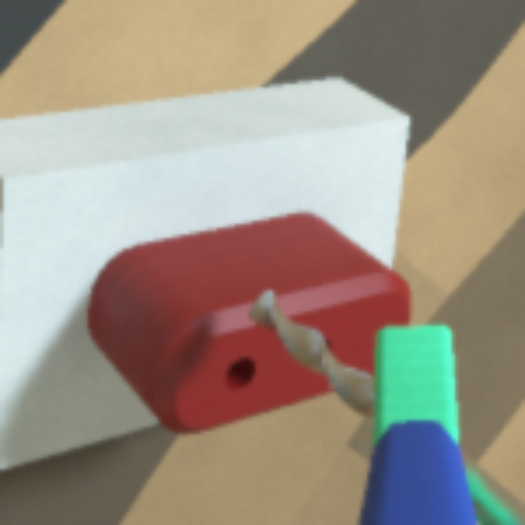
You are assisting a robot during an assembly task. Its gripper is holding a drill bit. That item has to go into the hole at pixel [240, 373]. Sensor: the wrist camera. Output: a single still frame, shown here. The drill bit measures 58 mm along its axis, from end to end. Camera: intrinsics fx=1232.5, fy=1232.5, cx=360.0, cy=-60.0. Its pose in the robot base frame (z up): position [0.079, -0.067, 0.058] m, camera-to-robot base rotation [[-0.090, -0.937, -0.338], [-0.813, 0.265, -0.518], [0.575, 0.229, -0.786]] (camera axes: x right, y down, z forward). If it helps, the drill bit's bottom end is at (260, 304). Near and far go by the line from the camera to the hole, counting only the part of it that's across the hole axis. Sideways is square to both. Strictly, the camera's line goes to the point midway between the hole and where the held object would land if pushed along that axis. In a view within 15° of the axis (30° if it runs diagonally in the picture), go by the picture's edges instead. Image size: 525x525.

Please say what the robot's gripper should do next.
Shift the drill bit 7.5 mm down in the image and 9.9 mm away from the camera. Then slide it straight in.
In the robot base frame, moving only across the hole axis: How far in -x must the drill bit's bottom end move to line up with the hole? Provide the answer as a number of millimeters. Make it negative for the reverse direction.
+12.3
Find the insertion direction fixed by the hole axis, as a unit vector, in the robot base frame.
[0.00, 0.00, -1.00]
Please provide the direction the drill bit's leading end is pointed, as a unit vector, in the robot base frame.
[0.00, 0.01, -1.00]
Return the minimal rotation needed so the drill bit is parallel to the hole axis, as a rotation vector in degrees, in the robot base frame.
[-1, 0, 0]
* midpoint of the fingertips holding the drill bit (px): (419, 419)
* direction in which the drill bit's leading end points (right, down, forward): [-0.59, -0.22, 0.78]
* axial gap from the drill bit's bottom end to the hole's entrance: 4.9 mm
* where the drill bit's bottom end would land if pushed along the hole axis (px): (239, 286)
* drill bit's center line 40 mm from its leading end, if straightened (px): (477, 500)
